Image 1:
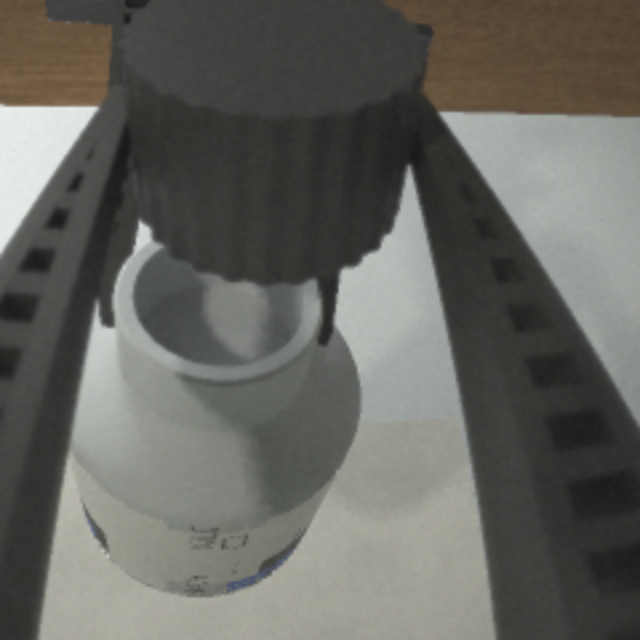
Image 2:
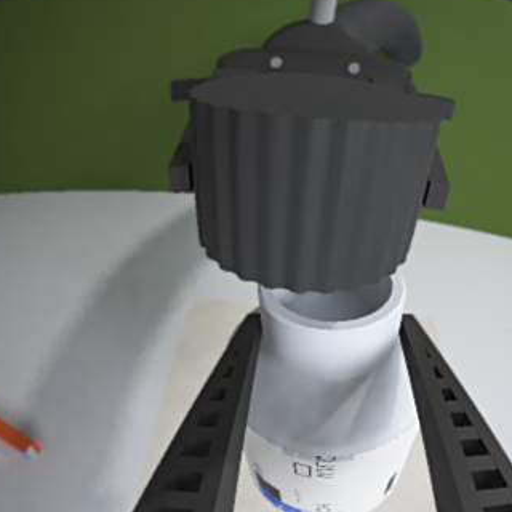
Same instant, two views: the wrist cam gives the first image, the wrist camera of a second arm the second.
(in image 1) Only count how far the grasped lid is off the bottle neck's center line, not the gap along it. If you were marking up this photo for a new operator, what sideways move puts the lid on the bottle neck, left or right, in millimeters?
Left, 6 mm

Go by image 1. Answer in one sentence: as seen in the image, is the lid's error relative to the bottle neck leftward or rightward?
Its error is rightward.

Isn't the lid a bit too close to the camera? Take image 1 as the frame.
No

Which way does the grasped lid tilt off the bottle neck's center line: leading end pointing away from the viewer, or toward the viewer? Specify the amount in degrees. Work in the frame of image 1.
0°

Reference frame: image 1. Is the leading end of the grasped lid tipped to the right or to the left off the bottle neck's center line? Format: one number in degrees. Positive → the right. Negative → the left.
5

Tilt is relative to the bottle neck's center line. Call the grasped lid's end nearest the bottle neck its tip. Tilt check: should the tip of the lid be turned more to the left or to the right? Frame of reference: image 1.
left
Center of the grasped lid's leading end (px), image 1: [268, 187]
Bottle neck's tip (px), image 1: [219, 294]
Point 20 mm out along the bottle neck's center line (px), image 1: [227, 221]
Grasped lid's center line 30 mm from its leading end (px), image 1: [274, 39]
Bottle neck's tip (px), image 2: [331, 280]
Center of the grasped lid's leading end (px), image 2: [304, 226]
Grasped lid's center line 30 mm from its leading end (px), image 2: [316, 96]
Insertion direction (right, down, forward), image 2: [0.01, 0.71, 0.71]
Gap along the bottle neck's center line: 21 mm
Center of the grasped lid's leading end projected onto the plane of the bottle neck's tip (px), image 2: [306, 299]
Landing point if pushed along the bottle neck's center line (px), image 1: [255, 267]

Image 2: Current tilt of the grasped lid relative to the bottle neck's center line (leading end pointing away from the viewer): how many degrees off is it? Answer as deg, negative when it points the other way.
0

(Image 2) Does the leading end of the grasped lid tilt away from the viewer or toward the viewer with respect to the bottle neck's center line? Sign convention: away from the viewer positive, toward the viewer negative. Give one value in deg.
0
